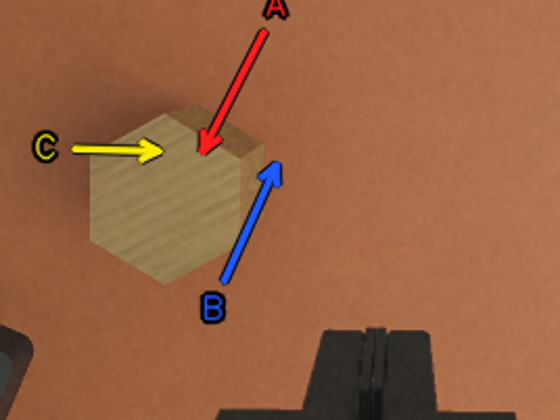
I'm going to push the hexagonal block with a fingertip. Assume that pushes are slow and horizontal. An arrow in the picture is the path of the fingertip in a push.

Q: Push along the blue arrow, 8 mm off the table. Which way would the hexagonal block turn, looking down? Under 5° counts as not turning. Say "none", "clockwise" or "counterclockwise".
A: counterclockwise
